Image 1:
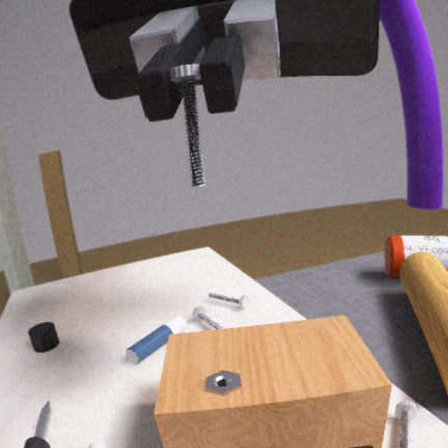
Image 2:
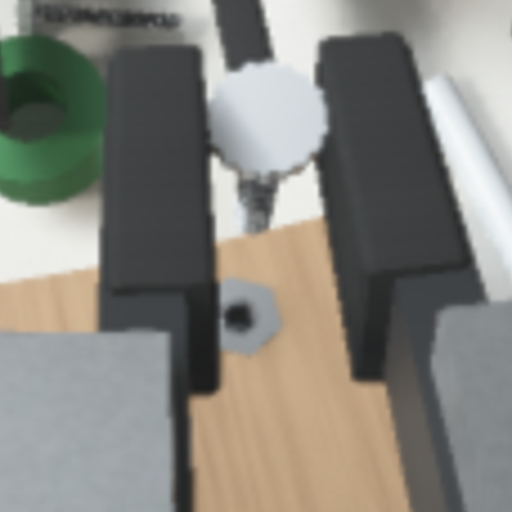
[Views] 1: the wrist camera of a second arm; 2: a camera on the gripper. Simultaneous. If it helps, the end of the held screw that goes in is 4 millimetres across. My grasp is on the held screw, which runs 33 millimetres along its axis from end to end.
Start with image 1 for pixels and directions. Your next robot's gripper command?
It's lined up and straight, so guide it straight in.
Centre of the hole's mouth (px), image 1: (223, 381)
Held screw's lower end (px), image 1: (198, 186)
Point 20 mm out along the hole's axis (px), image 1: (215, 328)
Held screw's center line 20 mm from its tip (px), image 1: (191, 113)
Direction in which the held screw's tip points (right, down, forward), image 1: [0.08, 0.91, 0.41]
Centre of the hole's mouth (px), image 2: (239, 316)
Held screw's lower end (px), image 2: (253, 218)
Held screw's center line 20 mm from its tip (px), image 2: (260, 163)
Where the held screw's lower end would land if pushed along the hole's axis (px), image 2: (239, 315)
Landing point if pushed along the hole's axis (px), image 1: (223, 381)
